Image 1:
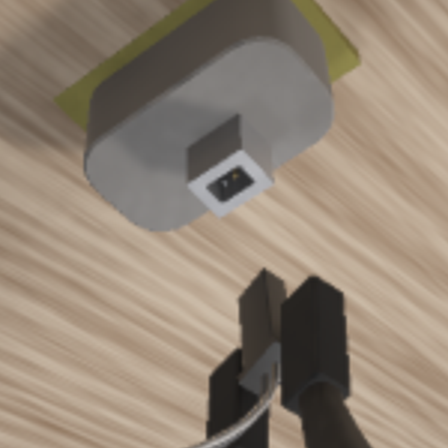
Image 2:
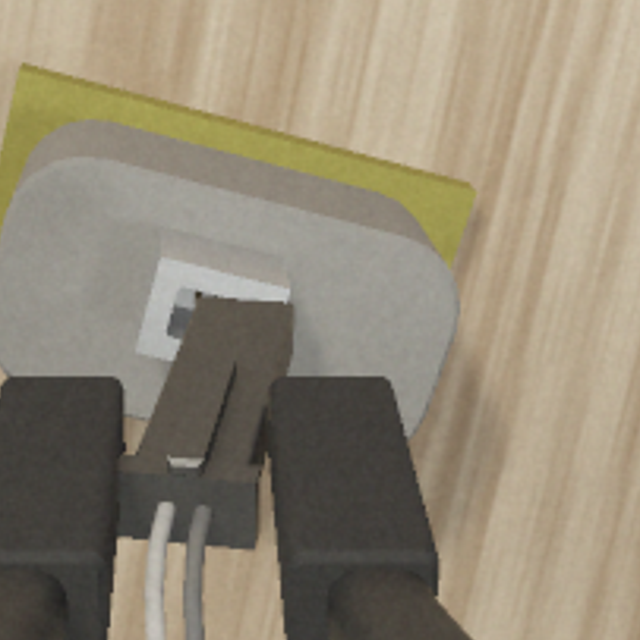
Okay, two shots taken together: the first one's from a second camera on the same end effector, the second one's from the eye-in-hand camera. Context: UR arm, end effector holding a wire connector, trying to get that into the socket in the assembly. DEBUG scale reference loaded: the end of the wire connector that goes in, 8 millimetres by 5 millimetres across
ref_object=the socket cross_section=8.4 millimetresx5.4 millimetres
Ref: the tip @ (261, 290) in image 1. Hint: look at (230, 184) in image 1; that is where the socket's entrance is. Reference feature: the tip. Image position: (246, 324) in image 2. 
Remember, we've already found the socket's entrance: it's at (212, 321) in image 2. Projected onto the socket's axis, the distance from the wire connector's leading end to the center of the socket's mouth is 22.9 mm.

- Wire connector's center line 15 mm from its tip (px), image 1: (266, 332)
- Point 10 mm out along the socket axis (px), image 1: (232, 218)
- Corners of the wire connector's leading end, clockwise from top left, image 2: (198, 294), (295, 301), (293, 354), (198, 347)
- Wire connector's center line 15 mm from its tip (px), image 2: (215, 418)
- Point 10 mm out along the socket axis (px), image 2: (216, 355)
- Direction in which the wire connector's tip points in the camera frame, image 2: [0.18, -0.51, 0.84]
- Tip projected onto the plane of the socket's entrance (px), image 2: (232, 249)
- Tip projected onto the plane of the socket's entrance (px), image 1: (255, 209)
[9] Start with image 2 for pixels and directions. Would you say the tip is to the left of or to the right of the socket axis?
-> Right
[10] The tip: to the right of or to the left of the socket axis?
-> Right
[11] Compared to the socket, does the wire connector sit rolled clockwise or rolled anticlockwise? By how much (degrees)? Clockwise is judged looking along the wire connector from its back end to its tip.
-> Anticlockwise, 15°
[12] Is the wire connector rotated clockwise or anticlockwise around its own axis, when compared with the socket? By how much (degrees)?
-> Anticlockwise, 15°
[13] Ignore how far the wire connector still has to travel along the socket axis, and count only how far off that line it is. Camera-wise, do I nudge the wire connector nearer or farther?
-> farther
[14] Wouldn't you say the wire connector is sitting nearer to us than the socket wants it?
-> Yes
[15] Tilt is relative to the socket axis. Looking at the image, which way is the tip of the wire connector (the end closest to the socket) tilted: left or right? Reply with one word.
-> right
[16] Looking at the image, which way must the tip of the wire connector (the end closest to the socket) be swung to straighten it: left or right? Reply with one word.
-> left
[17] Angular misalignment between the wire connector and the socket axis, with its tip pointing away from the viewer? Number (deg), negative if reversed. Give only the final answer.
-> -7
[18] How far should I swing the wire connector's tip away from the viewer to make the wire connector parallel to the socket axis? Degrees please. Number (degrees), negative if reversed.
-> 7
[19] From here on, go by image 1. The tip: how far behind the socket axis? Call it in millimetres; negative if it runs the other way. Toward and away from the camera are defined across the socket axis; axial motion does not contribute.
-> 6.2
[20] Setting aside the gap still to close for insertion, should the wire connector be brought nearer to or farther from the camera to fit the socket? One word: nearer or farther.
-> nearer
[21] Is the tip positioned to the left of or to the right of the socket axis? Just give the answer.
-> Right
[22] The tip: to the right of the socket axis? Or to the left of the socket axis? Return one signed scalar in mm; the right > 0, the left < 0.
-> 4.4
